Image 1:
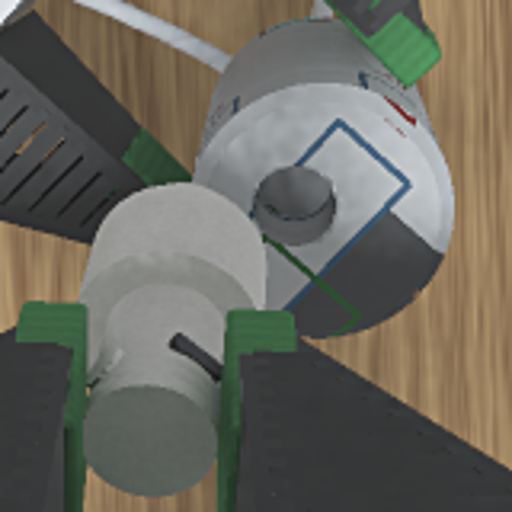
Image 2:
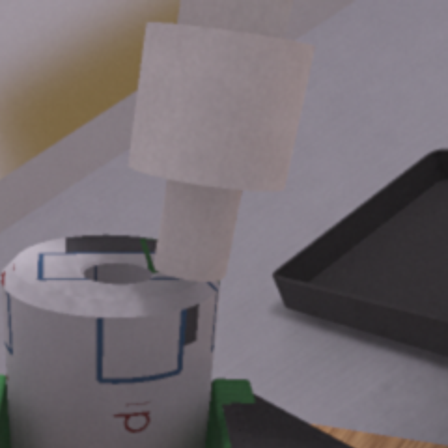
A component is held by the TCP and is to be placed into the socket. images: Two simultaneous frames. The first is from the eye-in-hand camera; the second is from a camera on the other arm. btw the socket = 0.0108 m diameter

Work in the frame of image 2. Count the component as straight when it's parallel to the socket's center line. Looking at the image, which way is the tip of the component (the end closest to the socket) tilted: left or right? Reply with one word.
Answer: left
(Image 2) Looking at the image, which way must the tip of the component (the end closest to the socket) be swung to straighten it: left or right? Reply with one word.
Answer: right
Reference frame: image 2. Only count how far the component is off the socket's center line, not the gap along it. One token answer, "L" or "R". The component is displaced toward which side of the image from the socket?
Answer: R
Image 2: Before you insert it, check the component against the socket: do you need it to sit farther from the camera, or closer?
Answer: Farther
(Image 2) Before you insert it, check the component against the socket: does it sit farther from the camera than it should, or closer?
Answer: Closer
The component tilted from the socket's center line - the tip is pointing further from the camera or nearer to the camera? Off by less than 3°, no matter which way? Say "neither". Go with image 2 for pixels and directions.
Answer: nearer
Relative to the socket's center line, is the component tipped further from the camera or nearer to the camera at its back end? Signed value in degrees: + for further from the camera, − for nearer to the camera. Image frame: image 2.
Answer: 6
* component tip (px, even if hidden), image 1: (187, 217)
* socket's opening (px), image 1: (294, 207)
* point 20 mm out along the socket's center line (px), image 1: (295, 258)
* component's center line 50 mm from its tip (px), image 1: (148, 441)
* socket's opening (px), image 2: (118, 271)
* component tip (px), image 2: (189, 272)
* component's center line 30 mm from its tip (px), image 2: (230, 36)
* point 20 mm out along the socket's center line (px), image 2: (120, 134)
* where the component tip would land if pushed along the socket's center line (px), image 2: (187, 294)
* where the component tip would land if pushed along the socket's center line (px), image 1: (188, 209)
